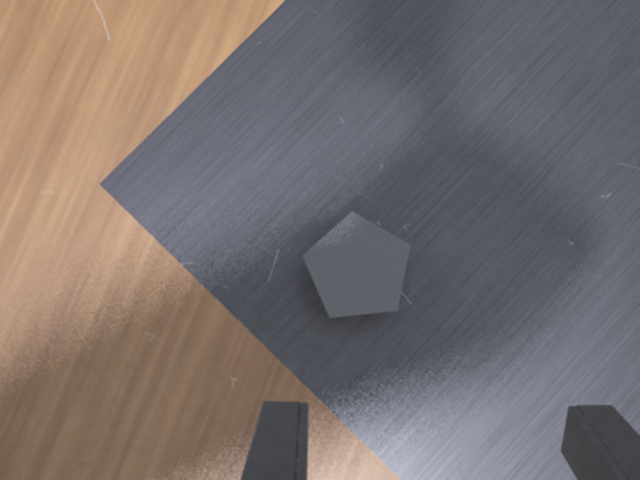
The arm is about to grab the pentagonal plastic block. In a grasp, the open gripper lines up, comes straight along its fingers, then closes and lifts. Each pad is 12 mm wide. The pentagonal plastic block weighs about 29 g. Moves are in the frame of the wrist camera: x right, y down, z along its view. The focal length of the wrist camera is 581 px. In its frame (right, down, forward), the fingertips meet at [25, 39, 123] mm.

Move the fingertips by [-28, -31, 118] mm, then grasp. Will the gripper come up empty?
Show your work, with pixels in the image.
Open fingertips: [247, 260] and [377, 261]
Their height above the table: 12 mm
Way in: a finger hits the pentagonal plastic block at [400, 292].
Answer: Yes
